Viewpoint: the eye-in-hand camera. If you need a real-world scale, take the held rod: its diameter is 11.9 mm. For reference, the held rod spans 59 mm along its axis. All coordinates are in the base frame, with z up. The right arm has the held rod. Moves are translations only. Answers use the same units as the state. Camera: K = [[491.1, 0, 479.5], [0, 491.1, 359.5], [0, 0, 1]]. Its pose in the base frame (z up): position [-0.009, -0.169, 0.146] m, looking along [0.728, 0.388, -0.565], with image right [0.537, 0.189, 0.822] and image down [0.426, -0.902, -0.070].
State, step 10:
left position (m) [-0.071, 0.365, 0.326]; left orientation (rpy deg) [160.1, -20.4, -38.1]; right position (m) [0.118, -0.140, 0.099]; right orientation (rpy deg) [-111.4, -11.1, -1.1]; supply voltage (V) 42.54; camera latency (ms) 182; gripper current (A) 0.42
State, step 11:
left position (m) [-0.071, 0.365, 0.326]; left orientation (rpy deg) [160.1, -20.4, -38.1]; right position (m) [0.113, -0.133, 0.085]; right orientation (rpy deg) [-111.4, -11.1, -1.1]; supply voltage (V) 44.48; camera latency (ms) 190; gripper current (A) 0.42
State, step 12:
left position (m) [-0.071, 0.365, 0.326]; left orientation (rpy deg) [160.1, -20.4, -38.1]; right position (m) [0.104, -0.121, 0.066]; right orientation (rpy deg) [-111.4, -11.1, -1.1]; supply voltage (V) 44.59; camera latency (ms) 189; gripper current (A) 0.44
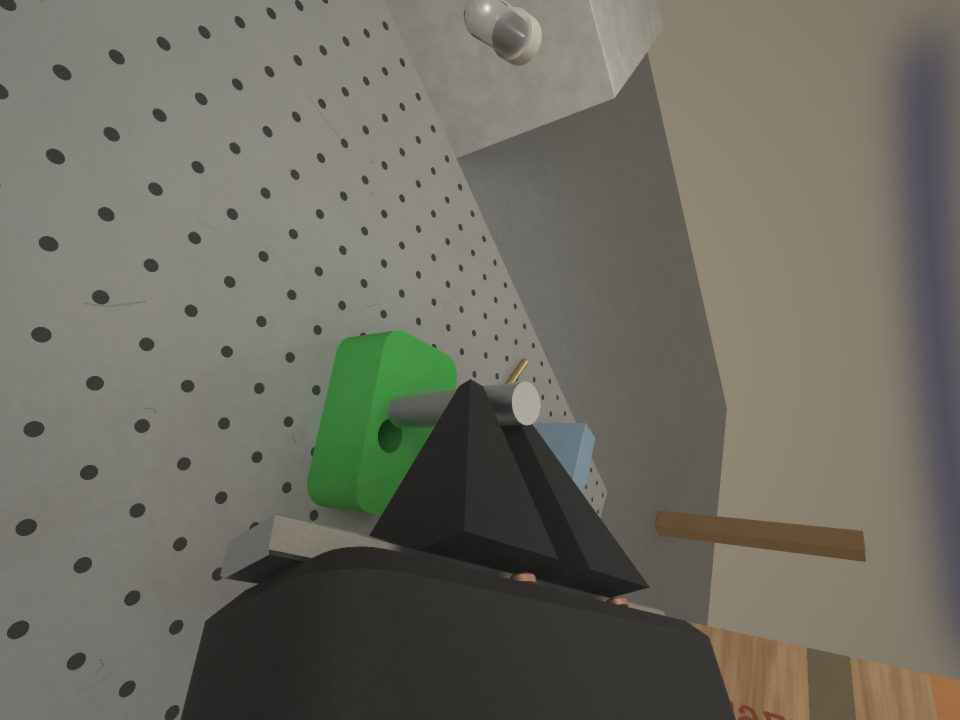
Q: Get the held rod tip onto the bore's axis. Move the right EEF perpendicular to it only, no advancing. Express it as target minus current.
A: [0.009, -0.006, 0.000]
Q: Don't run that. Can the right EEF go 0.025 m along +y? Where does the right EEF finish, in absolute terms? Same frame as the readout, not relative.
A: [0.104, -0.096, 0.066]
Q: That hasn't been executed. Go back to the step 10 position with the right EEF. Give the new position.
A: [0.118, -0.140, 0.099]
